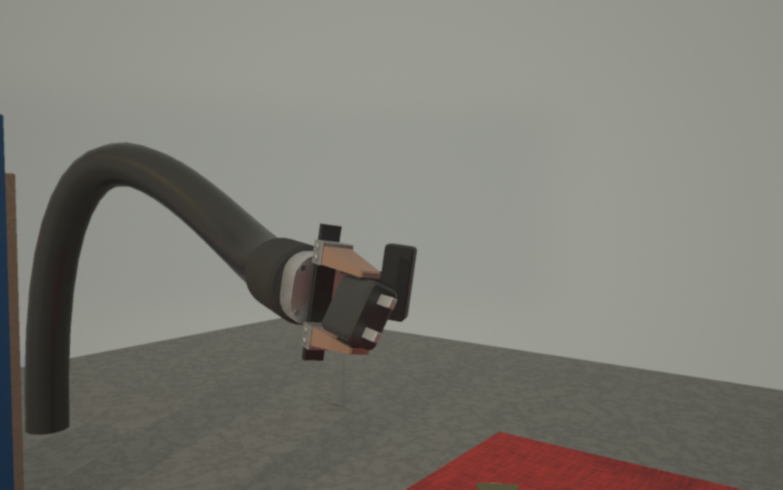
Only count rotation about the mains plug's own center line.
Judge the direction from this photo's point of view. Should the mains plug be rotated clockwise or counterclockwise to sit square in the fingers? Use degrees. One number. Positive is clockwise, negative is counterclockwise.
-19

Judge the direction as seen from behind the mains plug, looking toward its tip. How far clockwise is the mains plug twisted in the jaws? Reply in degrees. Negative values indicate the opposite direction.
-19

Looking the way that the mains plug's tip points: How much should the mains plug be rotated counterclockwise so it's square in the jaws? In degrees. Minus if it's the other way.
-19
